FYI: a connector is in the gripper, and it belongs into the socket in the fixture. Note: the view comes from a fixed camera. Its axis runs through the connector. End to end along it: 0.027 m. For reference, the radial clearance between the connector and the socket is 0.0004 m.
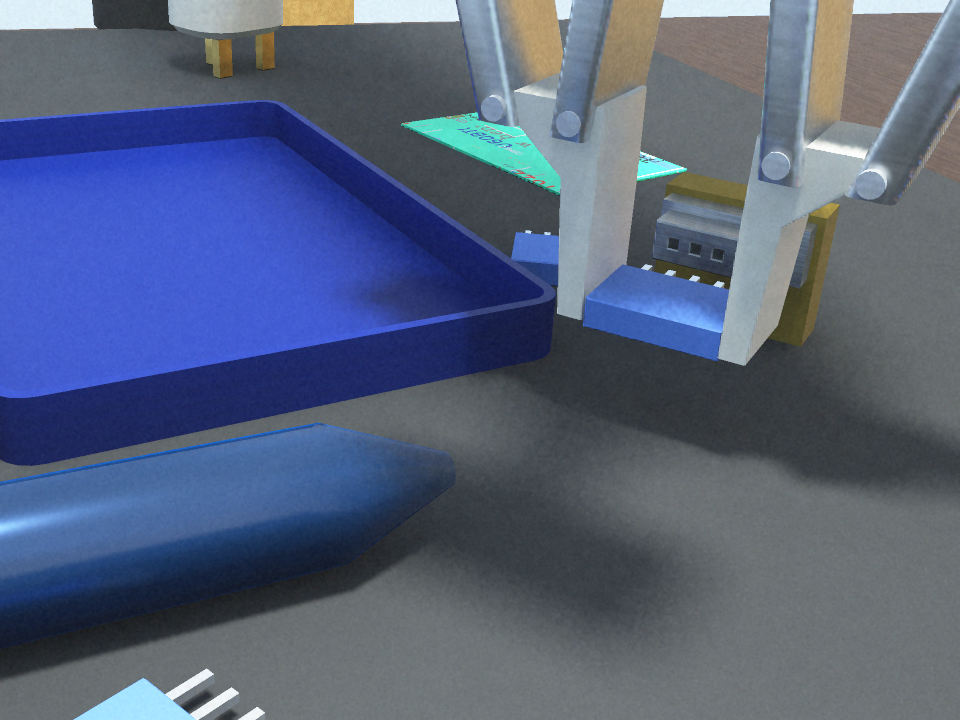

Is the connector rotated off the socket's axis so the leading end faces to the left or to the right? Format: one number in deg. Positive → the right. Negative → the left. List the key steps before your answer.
Leading end at [696, 279]
20 mm back along its center line: [663, 315]
If it were straight, that would be at [660, 313]
The difference has a component of 3.3 px to the right
At about 5.11 px/mm, that's 3.3 / 5.11 = 0.6 mm
Its tail end leans asin(0.6 / 20) = 2° that way, so its leading end points to the left
=> -2
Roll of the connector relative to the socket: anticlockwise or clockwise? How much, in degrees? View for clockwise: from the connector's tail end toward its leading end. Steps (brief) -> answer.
Across its leading end, its midline runs from [645, 267] to [748, 292]
Matched to the socket, that would run from [645, 267] to [748, 292]
So it's rolled about 0°
=> 0°
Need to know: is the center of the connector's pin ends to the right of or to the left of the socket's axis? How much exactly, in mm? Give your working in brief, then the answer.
Leading end at [696, 279], socket at [717, 255]
Gap along the axis ≈ 17.0 mm
Pushed straight in, it lands at [722, 254]
Its miss has a component of 5.4 px to the right
Scale that way ≈ 4.58 px/mm
Offset = 5.4 / 4.58 = 1.2 mm
=> right, 1.2 mm
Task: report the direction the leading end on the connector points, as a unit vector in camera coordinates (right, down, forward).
[0.46, -0.39, 0.80]
